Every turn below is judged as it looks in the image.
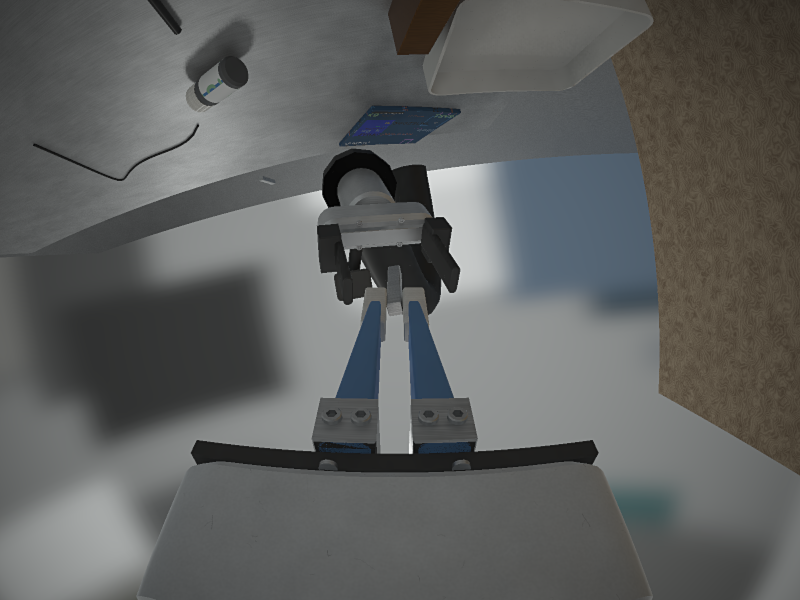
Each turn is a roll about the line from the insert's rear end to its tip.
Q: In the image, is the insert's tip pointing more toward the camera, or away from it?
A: away
